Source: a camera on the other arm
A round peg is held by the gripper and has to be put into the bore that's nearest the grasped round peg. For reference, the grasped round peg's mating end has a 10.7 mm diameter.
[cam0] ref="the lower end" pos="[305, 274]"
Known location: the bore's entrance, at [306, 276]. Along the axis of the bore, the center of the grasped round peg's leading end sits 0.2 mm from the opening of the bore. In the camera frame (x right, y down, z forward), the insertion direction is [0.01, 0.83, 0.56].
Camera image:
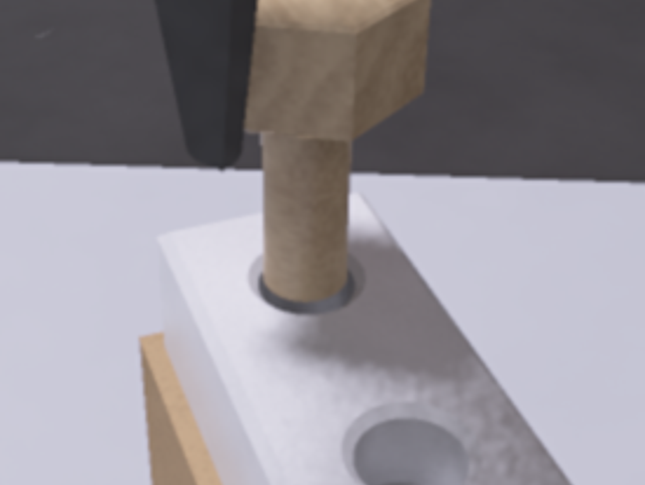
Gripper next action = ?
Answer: It's lined up and straight, so guide it straight in.
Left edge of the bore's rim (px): [257, 275]
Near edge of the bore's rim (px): [306, 308]
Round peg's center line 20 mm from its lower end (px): [307, 142]
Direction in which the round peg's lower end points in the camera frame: [0.00, 0.83, 0.56]
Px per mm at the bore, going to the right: 7.8
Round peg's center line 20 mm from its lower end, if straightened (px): [306, 143]
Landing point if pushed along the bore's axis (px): [305, 275]
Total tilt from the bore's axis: 0°
